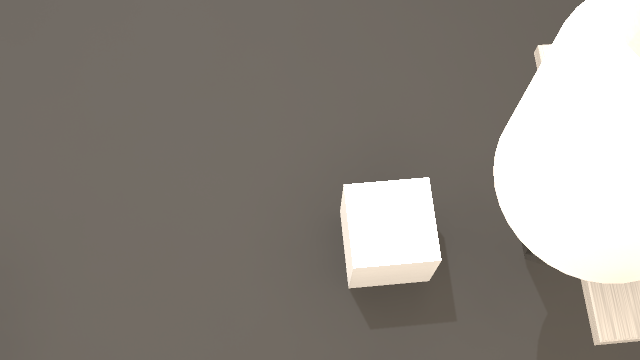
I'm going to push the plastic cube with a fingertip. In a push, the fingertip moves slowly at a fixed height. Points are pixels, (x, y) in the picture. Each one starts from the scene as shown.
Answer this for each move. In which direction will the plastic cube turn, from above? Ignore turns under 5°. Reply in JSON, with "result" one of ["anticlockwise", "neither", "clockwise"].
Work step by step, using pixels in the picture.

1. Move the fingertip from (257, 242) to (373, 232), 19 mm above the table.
Center of mass: (387, 234)
The line of the push goes through the center of mass.
That leaves almost no lever to turn it.
Answer: {"result": "neither"}

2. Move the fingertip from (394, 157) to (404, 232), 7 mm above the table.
Center of mass: (387, 234)
Looking along the push, its line passes 7 mm left of the center of mass.
Pushing on the left turns it clockwise.
Answer: {"result": "clockwise"}
